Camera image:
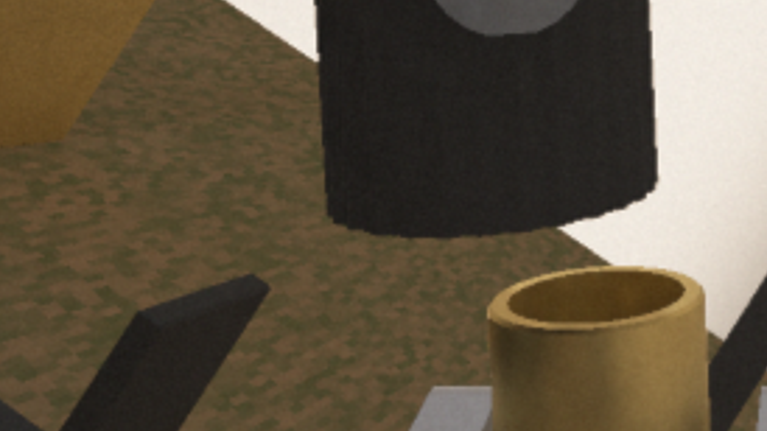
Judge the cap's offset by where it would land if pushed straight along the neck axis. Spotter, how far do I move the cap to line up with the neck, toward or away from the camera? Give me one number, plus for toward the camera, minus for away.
-3.4 mm

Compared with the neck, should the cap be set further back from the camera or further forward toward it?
Further back

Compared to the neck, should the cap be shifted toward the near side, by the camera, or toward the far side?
Toward the far side, 3.4 mm.

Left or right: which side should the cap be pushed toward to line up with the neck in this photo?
right
